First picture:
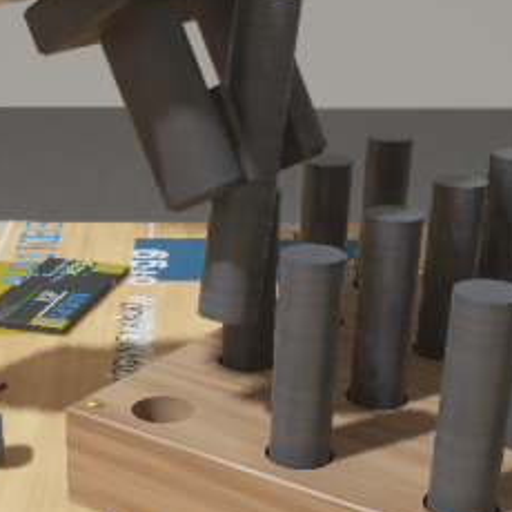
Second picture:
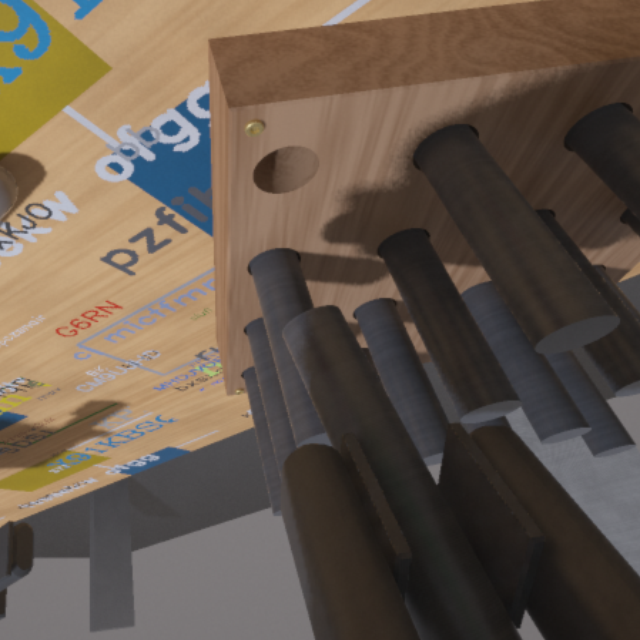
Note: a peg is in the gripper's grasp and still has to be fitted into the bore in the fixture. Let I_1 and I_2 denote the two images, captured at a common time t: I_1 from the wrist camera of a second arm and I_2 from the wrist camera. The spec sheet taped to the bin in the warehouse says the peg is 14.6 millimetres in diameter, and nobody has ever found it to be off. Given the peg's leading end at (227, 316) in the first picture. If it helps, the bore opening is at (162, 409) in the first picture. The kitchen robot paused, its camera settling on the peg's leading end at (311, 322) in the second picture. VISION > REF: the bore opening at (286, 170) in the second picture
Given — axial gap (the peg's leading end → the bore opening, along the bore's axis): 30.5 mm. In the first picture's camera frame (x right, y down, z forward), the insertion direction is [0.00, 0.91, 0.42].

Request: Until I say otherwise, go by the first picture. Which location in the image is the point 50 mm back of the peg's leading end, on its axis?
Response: (255, 101)
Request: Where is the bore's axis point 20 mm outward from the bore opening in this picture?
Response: (163, 338)
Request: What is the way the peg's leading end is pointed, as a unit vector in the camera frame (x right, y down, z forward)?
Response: [-0.10, 0.94, 0.32]
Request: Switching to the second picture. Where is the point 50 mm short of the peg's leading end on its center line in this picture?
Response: (444, 588)
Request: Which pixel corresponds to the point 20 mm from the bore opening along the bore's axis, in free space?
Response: (310, 236)
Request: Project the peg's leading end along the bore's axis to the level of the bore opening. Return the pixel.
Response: (277, 220)
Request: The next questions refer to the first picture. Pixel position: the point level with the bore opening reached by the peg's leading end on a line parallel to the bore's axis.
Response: (223, 430)
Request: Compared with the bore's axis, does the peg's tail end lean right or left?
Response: right
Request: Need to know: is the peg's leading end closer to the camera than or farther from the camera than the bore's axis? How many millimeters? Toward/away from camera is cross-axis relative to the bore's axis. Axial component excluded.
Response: closer, 11 mm
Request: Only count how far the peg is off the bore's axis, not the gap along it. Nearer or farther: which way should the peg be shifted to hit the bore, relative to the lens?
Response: Farther
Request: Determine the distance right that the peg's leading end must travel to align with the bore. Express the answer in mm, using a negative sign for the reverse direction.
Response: -16
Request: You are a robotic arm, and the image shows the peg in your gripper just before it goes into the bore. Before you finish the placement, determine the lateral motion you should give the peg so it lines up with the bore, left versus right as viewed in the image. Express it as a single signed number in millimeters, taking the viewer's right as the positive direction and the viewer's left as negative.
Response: -16 mm
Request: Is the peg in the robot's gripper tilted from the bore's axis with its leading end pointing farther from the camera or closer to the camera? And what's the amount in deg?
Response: closer, 6.8°
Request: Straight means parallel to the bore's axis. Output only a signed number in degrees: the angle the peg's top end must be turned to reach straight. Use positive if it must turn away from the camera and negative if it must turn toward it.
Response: -6.8
